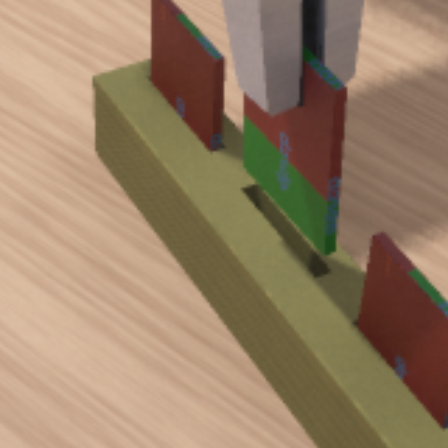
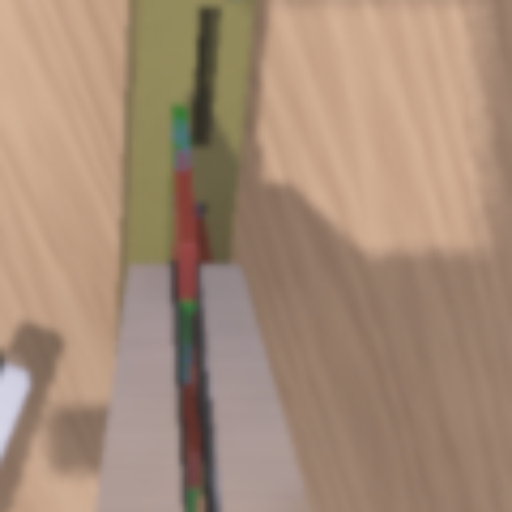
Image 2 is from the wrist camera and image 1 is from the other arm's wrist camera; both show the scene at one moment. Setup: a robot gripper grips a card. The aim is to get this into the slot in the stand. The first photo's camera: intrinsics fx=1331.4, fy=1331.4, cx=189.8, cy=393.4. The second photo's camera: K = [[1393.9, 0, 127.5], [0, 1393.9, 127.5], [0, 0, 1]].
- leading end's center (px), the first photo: [288, 209]
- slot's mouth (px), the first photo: [285, 229]
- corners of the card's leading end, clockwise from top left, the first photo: [243, 168], [254, 164], [335, 252], [324, 257]
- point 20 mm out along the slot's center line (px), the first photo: [294, 136]
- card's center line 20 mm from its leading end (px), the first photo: [291, 110]
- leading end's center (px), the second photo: [176, 170]
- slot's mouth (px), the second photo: [205, 79]
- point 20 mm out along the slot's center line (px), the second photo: [221, 155]
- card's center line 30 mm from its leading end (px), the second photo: [185, 306]
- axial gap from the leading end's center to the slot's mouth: 12.8 mm
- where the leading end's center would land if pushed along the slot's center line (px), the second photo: [168, 122]
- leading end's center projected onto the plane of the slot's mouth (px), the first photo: [282, 267]
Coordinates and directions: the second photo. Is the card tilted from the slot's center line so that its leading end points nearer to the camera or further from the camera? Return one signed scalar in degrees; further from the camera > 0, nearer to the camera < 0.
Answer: +1
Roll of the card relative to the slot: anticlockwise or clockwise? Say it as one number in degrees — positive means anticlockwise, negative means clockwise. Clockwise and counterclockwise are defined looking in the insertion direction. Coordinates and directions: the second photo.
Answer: +1
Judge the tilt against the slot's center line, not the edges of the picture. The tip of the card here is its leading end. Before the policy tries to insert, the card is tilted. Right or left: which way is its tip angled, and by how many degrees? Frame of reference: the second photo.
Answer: Right, 3 degrees
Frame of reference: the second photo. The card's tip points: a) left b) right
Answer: b
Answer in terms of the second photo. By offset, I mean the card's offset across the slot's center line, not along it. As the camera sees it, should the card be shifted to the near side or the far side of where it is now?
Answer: the near side
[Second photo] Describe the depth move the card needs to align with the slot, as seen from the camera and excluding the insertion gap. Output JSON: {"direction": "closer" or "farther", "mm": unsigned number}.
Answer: {"direction": "closer", "mm": 6.6}
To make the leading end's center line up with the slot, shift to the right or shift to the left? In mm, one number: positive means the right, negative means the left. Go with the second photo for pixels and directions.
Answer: +6.7
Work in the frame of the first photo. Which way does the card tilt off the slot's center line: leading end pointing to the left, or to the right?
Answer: right
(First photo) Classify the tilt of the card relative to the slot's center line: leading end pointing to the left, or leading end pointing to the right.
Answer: right
